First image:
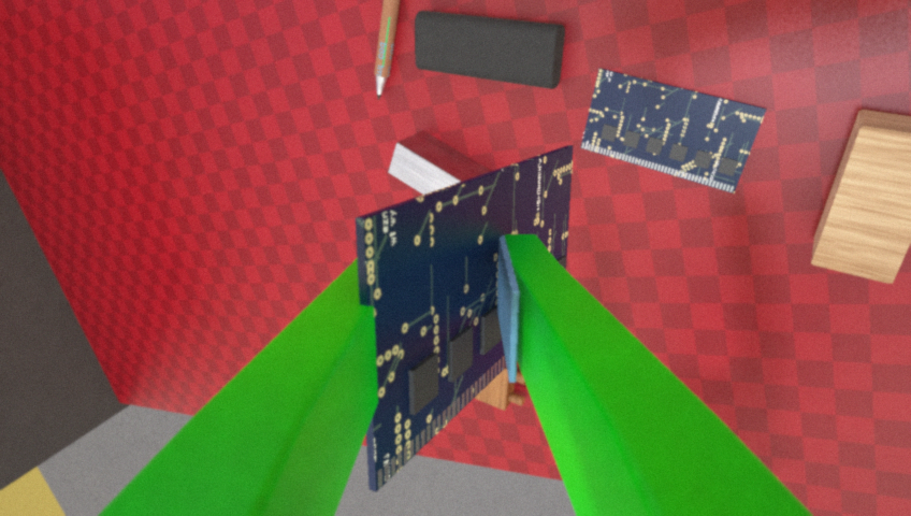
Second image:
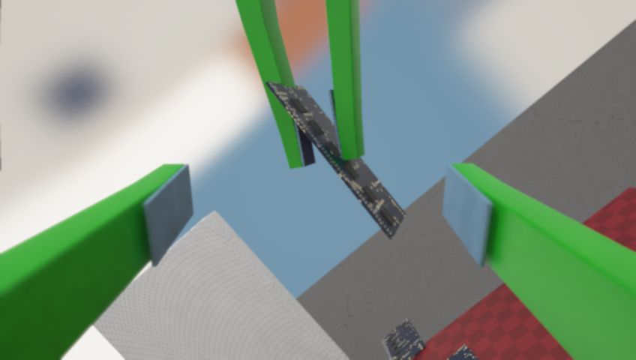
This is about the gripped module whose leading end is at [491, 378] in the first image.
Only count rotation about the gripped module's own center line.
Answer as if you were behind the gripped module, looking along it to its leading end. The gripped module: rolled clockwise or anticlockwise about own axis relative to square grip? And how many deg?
30° clockwise

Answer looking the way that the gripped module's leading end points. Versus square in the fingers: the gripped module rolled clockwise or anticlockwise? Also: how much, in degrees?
30° clockwise

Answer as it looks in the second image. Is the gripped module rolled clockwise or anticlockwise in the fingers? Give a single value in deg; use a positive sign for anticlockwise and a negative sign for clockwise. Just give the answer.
30

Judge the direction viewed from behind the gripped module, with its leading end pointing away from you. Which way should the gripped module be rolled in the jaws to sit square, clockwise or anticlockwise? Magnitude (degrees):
30° anticlockwise

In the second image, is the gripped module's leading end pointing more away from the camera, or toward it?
Toward
